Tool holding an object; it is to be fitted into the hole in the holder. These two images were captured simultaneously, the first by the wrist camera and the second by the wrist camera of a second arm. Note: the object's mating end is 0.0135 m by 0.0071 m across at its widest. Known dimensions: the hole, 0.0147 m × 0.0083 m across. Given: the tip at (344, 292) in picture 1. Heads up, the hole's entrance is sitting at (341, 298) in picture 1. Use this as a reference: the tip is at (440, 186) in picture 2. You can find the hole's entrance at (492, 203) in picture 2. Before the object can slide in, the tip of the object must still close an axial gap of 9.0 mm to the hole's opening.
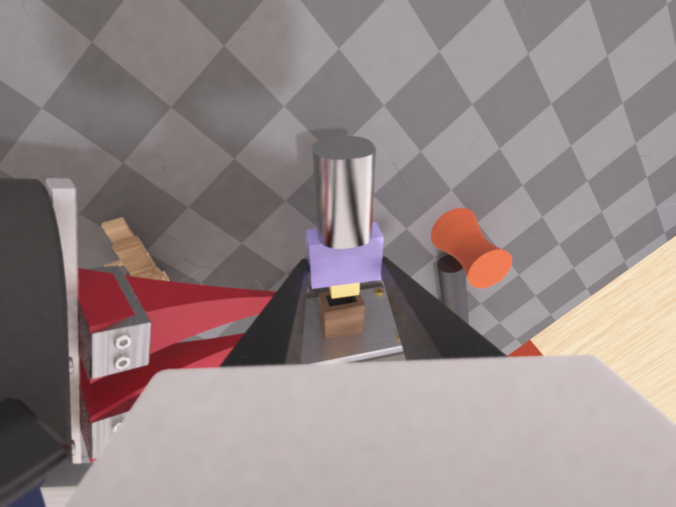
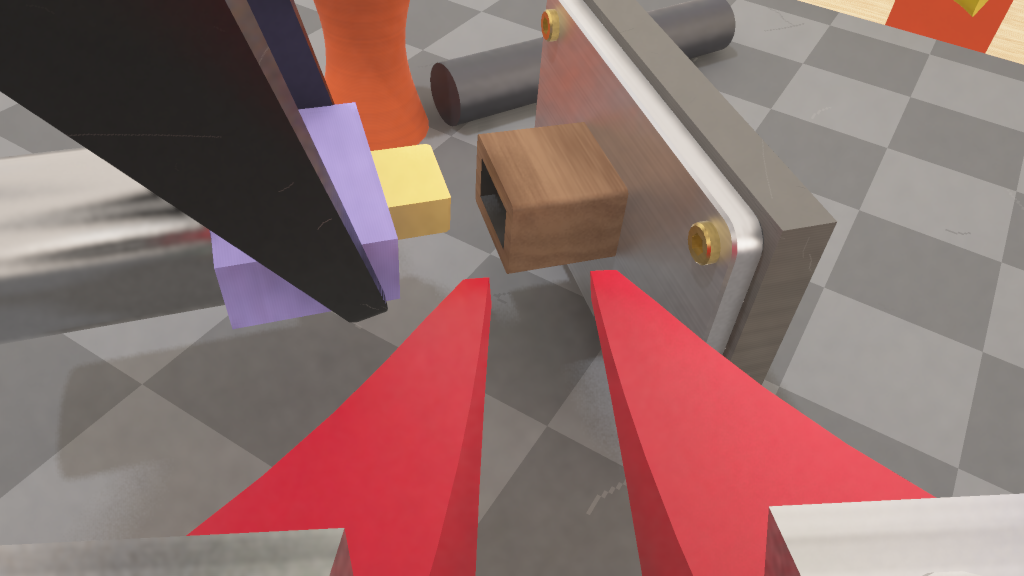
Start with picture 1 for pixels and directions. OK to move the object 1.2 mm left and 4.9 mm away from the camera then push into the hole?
No. Turn the object 4 degrees counterclockwise, as seen from its tail end. Then make that move, and guide it straight in.
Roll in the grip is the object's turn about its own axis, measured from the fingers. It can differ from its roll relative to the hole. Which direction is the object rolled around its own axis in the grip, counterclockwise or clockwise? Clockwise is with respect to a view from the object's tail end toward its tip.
counterclockwise
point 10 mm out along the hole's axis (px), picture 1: (341, 283)
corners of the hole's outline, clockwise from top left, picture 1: (325, 295), (353, 291), (357, 301), (329, 306)
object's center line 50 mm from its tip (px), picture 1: (343, 201)
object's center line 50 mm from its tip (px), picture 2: (100, 236)
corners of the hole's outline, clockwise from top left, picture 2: (481, 157), (506, 211), (503, 250), (480, 196)
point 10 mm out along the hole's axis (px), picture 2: (434, 211)
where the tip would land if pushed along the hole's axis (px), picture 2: (494, 179)
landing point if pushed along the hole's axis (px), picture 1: (343, 305)
